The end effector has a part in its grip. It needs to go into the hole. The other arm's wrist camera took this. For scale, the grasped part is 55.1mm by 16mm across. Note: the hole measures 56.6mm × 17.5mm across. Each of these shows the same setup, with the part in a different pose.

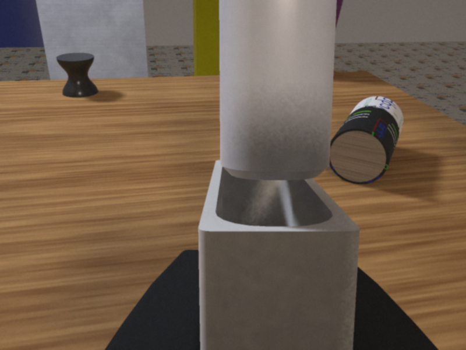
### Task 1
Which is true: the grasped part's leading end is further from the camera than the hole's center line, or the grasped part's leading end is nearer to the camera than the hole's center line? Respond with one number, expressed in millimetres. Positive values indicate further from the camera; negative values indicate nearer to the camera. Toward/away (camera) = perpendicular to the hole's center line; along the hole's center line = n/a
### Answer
0.0
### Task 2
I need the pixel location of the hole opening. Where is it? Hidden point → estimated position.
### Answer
(263, 182)
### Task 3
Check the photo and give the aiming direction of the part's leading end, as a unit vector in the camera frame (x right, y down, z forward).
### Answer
[0.00, 0.98, 0.19]

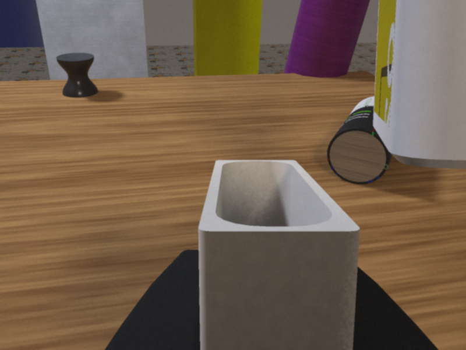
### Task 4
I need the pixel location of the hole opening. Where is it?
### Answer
(263, 182)
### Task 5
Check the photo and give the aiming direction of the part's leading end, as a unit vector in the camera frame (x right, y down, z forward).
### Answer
[0.02, 0.98, 0.21]

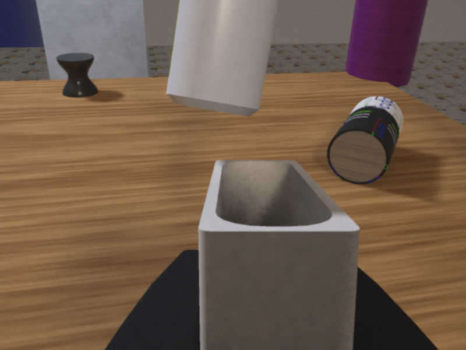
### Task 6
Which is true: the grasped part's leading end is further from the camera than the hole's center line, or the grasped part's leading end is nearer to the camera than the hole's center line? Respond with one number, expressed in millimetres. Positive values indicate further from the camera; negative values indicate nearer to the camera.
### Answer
11.5
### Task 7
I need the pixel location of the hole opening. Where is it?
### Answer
(263, 182)
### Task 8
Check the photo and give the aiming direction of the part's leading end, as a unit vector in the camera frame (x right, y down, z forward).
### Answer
[-0.17, 0.97, 0.16]

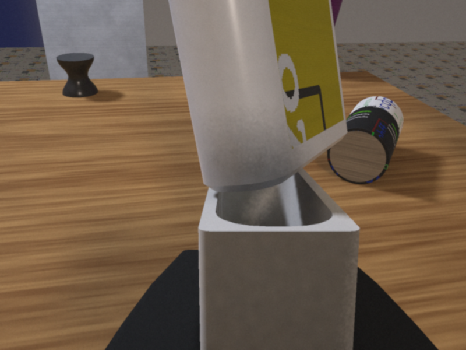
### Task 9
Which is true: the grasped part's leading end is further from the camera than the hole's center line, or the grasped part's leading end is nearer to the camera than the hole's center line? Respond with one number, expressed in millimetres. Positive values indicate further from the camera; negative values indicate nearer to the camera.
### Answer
8.7
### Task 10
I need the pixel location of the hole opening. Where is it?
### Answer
(263, 182)
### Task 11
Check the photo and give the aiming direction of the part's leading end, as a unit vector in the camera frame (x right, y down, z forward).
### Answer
[0.17, 0.97, 0.18]

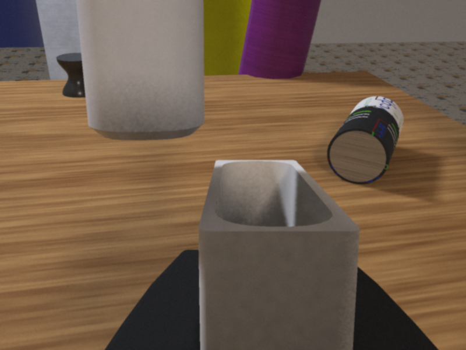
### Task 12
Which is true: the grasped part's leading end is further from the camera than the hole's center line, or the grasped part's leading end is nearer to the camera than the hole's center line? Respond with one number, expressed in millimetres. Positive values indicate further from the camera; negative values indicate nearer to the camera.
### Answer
-1.0
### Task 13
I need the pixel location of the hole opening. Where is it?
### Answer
(263, 182)
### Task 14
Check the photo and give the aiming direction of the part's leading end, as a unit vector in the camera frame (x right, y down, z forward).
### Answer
[-0.01, 0.95, 0.32]

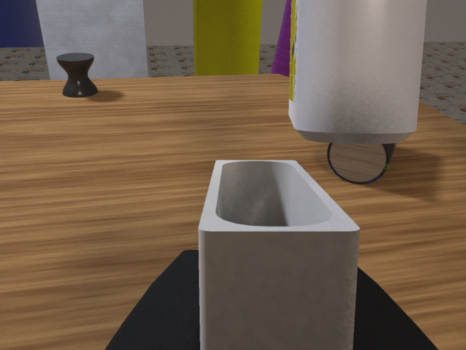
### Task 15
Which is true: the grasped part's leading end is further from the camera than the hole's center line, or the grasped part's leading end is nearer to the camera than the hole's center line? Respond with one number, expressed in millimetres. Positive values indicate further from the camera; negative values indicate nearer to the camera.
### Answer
-1.7
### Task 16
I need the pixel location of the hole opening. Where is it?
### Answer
(263, 182)
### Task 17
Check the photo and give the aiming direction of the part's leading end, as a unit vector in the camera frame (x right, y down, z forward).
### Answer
[0.00, 0.98, 0.19]
